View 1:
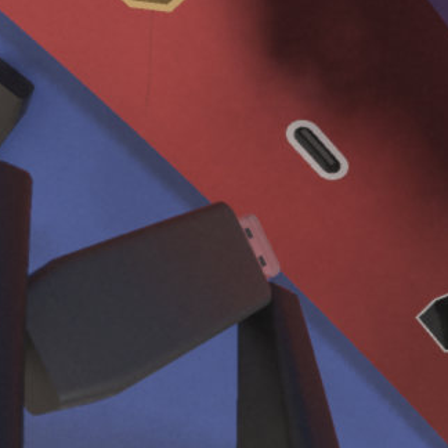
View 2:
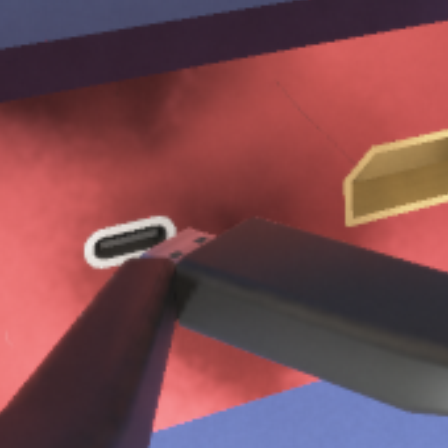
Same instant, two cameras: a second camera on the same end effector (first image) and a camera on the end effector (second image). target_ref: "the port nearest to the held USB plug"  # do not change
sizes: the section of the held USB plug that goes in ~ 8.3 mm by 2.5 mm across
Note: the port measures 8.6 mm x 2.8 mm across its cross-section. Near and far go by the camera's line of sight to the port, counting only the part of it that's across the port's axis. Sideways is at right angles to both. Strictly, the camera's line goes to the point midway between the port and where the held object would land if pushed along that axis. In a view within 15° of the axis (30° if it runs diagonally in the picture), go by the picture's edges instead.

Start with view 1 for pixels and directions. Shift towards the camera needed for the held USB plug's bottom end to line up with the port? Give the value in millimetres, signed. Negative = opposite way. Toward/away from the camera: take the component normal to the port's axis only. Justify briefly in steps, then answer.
View 1: leading end at (261, 244), port at (317, 150)
View 2: leading end at (164, 251), port at (130, 241)
Let g be the gap along the axis, d the offset away from view 1's camera, and s the offset to the right in view 1
s ≈ -3.8 mm
In view 1 it looks 12.8 mm out along the axis: 0.57 g + 0.82 d + 0.03 s = 12.8
In view 2 it looks 2.6 mm out along the axis: 0.49 g - 0.84 d + 0.23 s = 2.6
Solving: g = 15.6 mm, d = 4.9 mm
So: +4.9

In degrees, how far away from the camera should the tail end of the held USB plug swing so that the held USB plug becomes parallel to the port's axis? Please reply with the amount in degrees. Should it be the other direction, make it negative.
+20

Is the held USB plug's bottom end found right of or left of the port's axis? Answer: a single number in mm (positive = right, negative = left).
-3.8

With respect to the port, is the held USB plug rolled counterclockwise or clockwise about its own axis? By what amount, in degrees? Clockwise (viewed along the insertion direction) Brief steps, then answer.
Across its leading end, its midline runs from (247, 214) to (276, 274)
Matched to the port, that would run from (246, 214) to (277, 274)
So it's rolled about 2° clockwise
So: Clockwise, 2°
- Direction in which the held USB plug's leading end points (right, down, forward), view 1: [0.64, -0.31, 0.70]
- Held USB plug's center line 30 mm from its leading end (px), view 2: (420, 336)
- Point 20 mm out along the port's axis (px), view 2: (181, 327)
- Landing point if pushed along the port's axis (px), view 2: (126, 191)
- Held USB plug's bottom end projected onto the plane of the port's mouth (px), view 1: (283, 170)
